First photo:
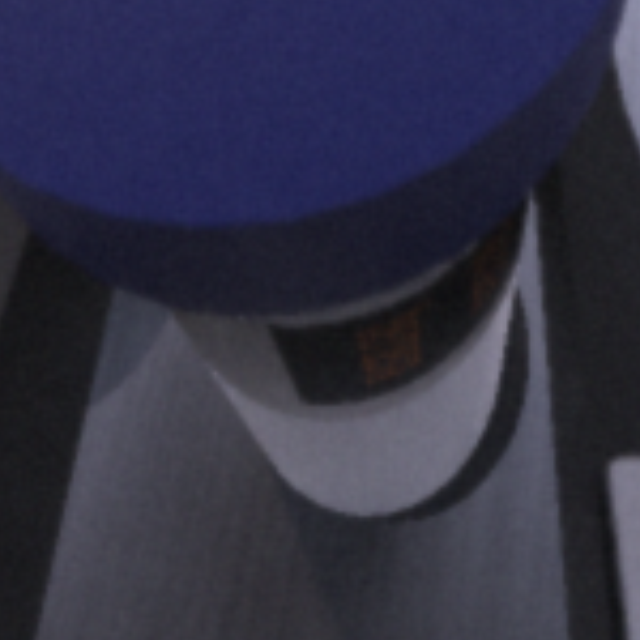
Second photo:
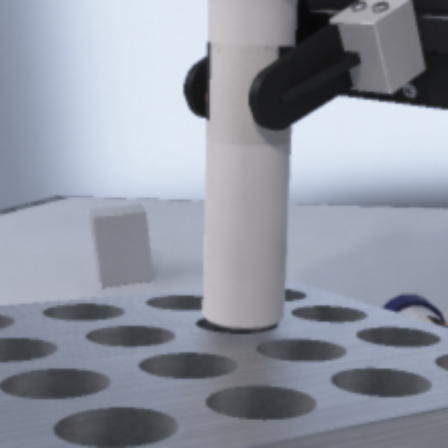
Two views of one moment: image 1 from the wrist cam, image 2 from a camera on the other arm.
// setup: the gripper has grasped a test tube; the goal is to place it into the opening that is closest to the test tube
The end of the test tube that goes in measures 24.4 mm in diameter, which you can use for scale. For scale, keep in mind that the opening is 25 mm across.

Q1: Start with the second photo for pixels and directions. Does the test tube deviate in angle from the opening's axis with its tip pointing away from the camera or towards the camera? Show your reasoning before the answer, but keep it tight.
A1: If it were straight, the test tube would be seen about 77° from end-on
It's seen about 72° from end-on
Its tail end leans 77 - 72 = 5° towards the camera, so its tip points away from the camera
Answer: Away
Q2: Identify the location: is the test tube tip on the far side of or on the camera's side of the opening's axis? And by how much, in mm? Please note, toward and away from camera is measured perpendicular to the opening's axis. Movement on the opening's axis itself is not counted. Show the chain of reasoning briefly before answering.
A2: Tip at (243, 317), opening at (237, 324)
Gap along the axis ≈ 2.5 mm
Pushed straight in, it lands at (243, 325)
Its miss has a component of 1.5 px towards the camera
Scale that way ≈ 0.75 px/mm
Offset = 1.5 / 0.75 = 2.0 mm
Answer: Camera's side, 2.0 mm
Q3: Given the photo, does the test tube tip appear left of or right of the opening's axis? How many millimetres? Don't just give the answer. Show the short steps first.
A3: Tip at (243, 317), opening at (237, 324)
Gap along the axis ≈ 2.5 mm
Pushed straight in, it lands at (243, 325)
Its miss has a component of 6.3 px right
Scale that way ≈ 3.32 px/mm
Offset = 6.3 / 3.32 = 1.9 mm
Answer: Right, 1.9 mm
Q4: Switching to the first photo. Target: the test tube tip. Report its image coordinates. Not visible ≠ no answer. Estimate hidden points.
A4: (371, 342)
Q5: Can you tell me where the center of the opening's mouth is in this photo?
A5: (399, 344)
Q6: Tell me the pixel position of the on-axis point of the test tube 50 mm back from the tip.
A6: (343, 193)
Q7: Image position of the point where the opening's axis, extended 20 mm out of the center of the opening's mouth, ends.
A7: (411, 317)
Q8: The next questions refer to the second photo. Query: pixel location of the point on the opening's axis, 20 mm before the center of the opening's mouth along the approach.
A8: (238, 258)
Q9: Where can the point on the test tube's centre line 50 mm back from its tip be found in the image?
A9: (248, 151)
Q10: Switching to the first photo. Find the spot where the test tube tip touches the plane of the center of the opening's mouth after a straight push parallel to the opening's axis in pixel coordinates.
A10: (370, 345)
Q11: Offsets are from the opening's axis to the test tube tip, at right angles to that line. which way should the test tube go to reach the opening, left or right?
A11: right
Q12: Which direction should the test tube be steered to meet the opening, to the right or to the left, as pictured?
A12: It should be steered to the right.
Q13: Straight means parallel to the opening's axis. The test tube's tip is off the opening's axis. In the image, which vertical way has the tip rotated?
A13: Down
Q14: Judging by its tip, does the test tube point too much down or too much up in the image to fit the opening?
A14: down
